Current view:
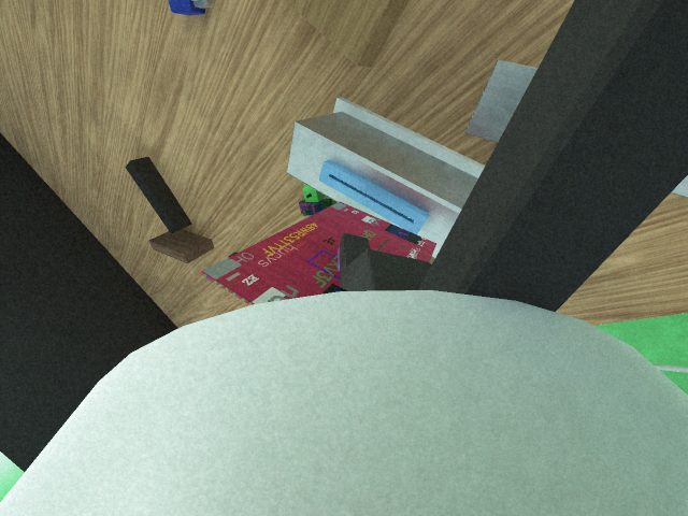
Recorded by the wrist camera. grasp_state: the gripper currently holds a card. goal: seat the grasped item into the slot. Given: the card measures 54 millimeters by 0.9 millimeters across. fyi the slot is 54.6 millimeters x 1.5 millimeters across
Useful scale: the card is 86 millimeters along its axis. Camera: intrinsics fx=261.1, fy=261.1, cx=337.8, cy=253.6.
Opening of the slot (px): (369,197)
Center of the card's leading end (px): (385,221)
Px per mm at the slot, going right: 1.7
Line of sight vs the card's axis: 24 degrees
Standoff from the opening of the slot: 0.012 m
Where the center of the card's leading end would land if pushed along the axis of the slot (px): (393,212)
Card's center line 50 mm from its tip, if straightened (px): (338,276)

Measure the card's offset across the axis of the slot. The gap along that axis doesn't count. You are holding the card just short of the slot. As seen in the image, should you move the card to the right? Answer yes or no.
No

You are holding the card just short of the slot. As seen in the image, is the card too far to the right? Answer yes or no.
Yes

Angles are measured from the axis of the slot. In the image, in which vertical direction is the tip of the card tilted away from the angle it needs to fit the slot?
Down

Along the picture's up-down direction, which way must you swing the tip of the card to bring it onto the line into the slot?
Upward

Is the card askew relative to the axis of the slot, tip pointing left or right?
Left

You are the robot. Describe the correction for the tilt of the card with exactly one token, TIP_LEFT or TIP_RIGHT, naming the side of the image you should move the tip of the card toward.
TIP_RIGHT

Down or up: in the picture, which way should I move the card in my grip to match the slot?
up

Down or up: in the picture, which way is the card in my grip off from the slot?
down

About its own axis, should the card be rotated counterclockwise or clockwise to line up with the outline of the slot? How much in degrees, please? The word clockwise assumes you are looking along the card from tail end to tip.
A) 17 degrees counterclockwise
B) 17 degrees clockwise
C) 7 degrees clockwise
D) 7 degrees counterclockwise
C

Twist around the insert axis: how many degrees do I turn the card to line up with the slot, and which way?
7°, clockwise
